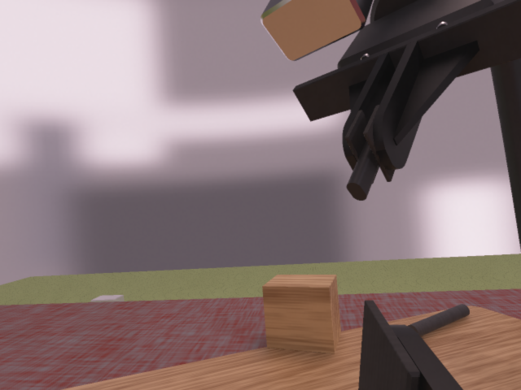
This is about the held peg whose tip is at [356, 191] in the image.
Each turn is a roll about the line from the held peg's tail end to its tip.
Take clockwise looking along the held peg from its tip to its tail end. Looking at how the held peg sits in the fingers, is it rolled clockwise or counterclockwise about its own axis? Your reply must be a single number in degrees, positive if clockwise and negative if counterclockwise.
-6
